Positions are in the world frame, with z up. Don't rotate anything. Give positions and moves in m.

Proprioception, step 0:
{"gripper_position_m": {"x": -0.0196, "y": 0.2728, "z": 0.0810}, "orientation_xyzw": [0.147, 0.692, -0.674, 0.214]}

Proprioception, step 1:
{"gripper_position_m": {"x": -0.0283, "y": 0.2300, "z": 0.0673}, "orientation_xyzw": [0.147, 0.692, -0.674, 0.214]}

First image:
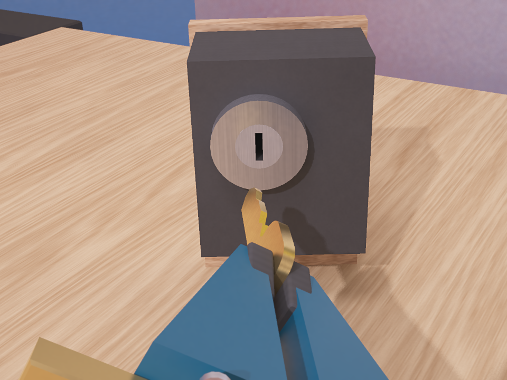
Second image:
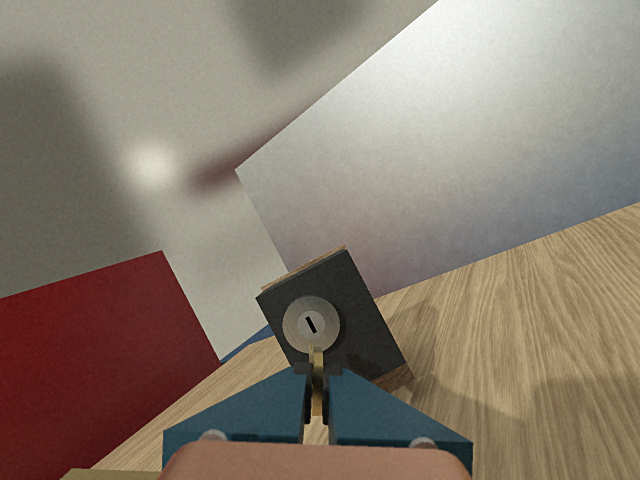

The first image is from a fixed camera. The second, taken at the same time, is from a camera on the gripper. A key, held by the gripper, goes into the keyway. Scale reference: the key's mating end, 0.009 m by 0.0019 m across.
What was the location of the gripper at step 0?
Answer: {"x": -0.0196, "y": 0.2728, "z": 0.0810}

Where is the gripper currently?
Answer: {"x": -0.0283, "y": 0.2300, "z": 0.0673}

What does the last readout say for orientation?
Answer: [0.147, 0.692, -0.674, 0.214]

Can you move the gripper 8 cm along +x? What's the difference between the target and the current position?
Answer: {"x": 0.0800, "y": 0.0000, "z": 0.0000}
